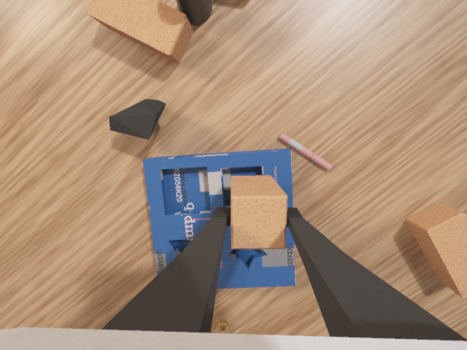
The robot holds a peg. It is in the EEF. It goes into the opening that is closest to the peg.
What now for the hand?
Tilt the peg's tail end 3° left, pivoting on its leading end. Twist it 4° counterclockwise, as seen from its tail end. Shift the peg 5.8 mm left and 2.3 mm up in the image. Then push it straight in.
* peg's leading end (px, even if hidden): (250, 194)
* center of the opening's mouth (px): (243, 187)
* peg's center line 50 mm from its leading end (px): (256, 214)

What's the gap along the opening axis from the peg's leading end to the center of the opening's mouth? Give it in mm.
Can't tell exactly from nearly end-on: probably 0 to 21 mm. A side view would settle it.
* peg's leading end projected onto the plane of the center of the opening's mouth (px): (250, 190)
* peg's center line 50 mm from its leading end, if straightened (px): (252, 215)
